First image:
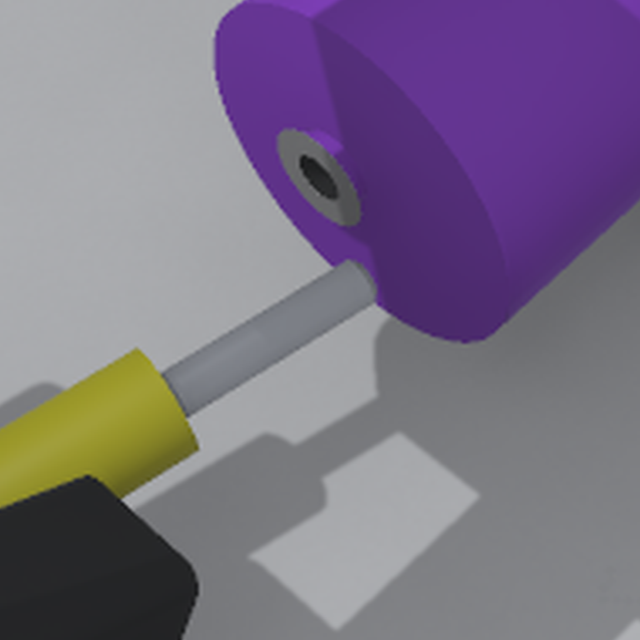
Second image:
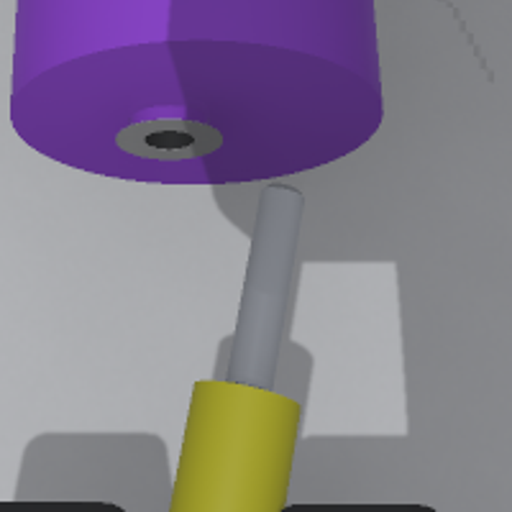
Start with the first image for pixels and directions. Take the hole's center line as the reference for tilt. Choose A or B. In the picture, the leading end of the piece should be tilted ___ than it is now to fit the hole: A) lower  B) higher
B

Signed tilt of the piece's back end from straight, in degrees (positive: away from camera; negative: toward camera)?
+9°

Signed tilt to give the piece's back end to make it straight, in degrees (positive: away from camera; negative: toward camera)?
-9°

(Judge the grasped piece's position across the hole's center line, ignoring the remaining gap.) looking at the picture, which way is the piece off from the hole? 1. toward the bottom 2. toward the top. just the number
1

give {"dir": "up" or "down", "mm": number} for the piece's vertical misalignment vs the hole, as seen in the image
{"dir": "down", "mm": 8.6}

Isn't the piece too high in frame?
No

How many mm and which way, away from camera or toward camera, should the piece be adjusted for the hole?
5.5 mm away from the camera.

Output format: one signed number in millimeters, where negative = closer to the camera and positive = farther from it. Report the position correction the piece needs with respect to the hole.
5.5
